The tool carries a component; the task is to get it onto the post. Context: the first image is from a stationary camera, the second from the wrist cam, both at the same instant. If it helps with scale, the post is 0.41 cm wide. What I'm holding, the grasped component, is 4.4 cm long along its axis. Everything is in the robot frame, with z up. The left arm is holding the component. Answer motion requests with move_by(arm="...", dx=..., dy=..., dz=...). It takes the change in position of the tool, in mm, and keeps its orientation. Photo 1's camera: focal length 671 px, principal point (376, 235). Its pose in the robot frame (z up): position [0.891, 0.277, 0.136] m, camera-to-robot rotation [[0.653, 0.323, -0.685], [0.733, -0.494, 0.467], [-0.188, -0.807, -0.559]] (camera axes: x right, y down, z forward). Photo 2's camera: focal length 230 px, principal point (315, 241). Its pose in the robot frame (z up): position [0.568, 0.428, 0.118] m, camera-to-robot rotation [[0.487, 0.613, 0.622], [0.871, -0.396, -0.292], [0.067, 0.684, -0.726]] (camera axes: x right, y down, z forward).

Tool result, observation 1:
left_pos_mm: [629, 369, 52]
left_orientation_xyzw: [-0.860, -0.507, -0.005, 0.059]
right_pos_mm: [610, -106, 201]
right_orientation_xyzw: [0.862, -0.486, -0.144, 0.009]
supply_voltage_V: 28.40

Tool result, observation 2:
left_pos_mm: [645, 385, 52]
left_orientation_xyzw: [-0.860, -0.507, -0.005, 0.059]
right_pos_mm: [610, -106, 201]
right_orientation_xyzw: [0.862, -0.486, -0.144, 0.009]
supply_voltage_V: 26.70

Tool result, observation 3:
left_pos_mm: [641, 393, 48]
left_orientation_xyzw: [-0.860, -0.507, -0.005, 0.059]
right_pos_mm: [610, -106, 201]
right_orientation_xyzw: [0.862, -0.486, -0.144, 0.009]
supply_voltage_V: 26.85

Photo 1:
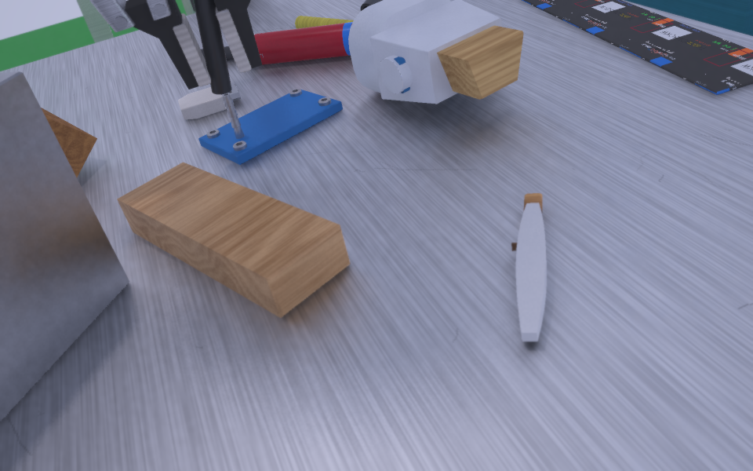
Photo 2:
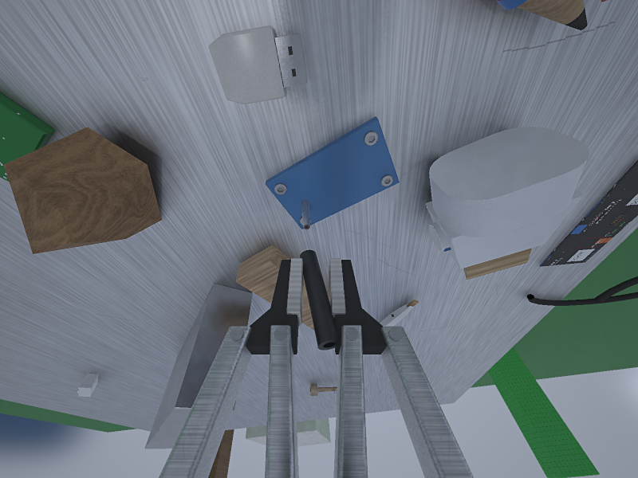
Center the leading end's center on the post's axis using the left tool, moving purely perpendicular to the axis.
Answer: move_by(arm="left", dx=-11, dy=6, dz=0)
